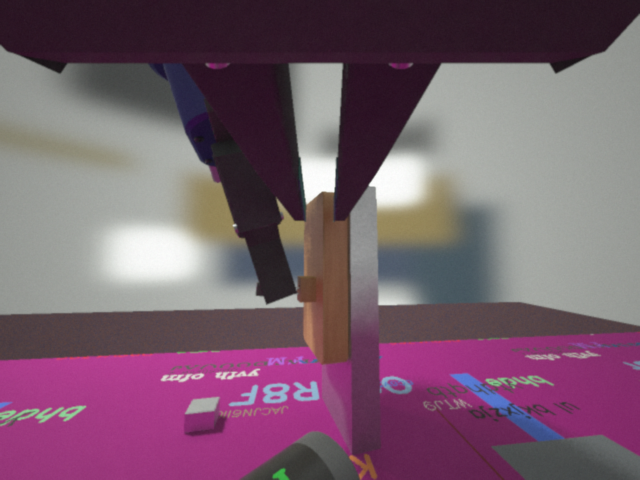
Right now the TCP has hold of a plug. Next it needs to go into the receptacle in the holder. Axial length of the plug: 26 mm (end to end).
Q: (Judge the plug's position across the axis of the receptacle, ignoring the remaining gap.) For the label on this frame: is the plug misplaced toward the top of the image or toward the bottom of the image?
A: Bottom

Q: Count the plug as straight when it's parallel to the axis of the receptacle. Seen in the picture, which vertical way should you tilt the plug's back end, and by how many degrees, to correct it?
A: Down, 5°

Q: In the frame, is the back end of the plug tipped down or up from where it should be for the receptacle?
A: up

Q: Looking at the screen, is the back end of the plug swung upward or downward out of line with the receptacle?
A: upward
